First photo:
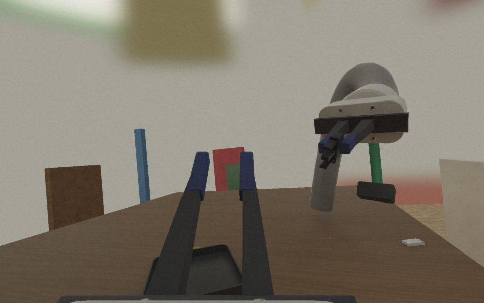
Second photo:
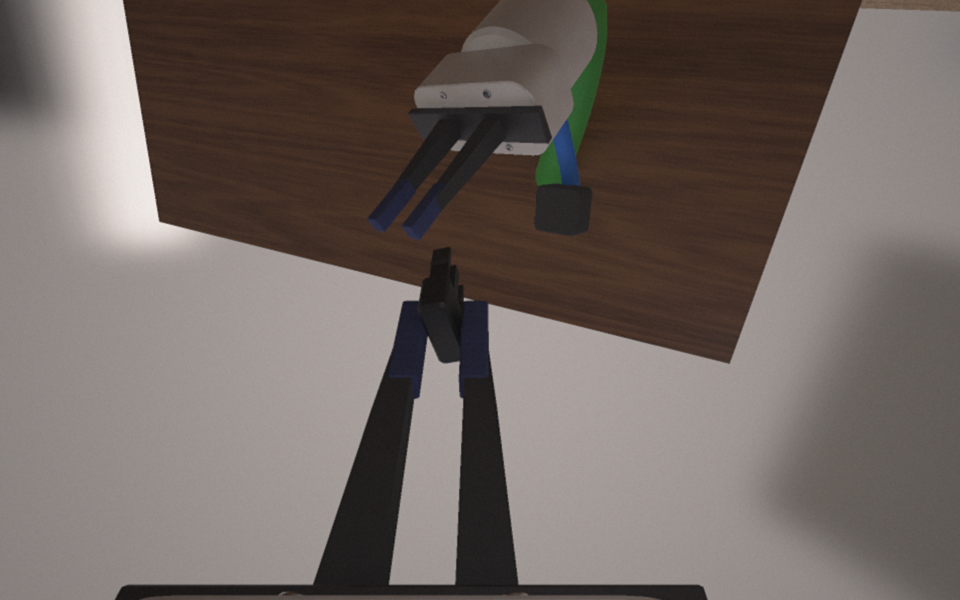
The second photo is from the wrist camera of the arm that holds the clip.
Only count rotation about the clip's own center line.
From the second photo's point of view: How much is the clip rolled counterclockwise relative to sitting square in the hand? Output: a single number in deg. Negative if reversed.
+13.6
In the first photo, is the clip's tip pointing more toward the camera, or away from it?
Toward
